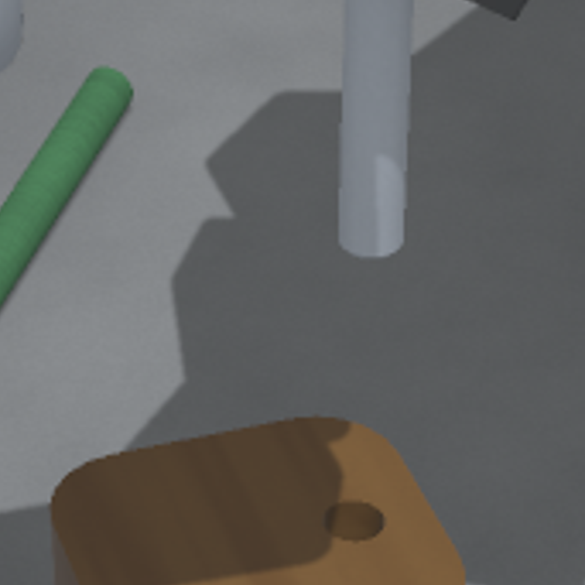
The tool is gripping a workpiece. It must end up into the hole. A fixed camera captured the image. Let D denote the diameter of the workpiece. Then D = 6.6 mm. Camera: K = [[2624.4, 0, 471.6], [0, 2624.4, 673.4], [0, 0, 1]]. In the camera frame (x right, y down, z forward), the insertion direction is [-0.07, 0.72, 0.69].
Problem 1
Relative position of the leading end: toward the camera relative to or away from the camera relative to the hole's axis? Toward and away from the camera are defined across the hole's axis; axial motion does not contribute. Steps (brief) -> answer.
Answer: Leading end at (370, 245), hole at (353, 521)
Gap along the axis ≈ 34.6 mm
Pushed straight in, it lands at (357, 503)
Its miss has a component of 17.7 px away from the camera
Scale that way ≈ 5.84 px/mm
Offset = 17.7 / 5.84 = 3.0 mm
Answer: Away
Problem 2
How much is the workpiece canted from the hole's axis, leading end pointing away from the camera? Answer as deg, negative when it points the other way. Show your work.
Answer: Leading end at (370, 245)
20 mm back along its center line: (376, 67)
If it were straight, that would be at (378, 73)
The difference has a component of 6.6 px away from the camera
At about 5.42 px/mm, that's 6.6 / 5.42 = 1.2 mm
Its tail end leans asin(1.2 / 20) = 3° that way, so its leading end points toward the camera
Answer: -3
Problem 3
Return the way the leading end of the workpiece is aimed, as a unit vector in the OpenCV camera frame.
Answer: [-0.06, 0.76, 0.65]
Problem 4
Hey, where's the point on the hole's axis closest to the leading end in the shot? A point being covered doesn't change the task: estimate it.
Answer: (366, 262)
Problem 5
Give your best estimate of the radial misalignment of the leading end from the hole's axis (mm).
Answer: 3.0 mm
